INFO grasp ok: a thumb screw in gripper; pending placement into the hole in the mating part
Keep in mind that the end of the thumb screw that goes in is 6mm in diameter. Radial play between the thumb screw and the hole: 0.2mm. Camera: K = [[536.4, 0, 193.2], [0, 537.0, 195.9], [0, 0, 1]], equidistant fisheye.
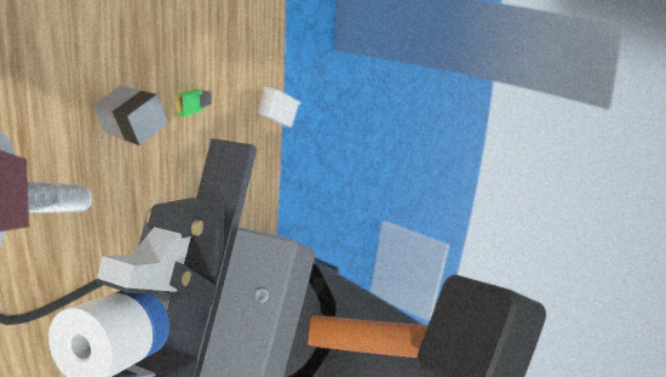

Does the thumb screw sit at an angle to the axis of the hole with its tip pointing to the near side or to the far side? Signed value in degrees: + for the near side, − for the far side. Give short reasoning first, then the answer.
If it were straight, the thumb screw would be seen about 39° from end-on
It's seen about 34° from end-on
Its back end leans 39 - 34 = 5° to the near side, so its tip points to the far side
So: -5
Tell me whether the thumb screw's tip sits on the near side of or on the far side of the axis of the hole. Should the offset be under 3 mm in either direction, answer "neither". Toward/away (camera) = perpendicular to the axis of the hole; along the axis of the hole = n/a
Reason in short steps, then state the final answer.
Tip at (81,198), hole at (78,347)
Gap along the axis ≈ 6.0 mm
Pushed straight in, it lands at (97,197)
Its miss has a component of 59.2 px to the near side
Scale that way ≈ 3.24 px/mm
Offset = 59.2 / 3.24 = 18.3 mm
So: Near side
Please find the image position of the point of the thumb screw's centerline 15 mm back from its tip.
(38,197)
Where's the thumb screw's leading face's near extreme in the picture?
(91,194)
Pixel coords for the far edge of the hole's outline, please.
(69,349)
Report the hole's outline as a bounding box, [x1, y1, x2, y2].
[69, 335, 89, 360]
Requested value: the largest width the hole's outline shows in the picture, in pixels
26 px
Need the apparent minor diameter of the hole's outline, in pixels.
18 px
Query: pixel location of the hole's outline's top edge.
(75,335)
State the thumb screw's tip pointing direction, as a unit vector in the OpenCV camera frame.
[0.38, 0.02, 0.93]
